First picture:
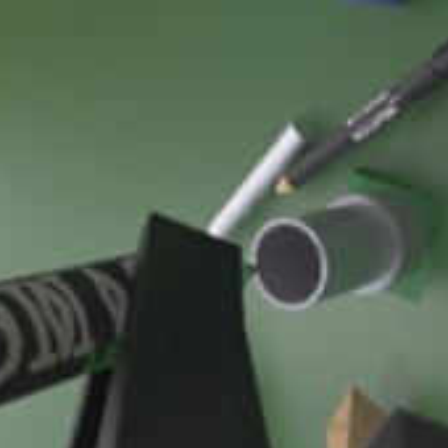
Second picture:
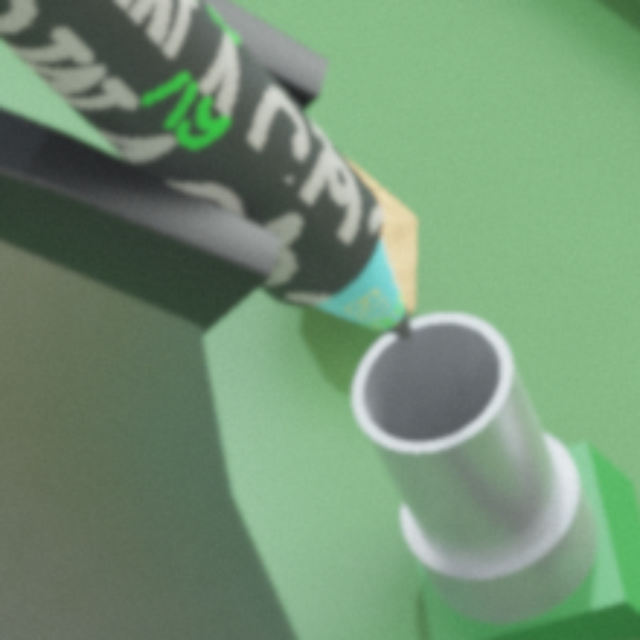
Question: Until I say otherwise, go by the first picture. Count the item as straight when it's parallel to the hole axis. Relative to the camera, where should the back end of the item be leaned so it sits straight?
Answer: Away from the camera

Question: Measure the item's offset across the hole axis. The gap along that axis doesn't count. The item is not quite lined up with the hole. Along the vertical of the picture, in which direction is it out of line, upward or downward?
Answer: Upward

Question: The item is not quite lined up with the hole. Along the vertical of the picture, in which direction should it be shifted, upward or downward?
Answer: Downward

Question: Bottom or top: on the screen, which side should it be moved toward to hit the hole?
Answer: bottom
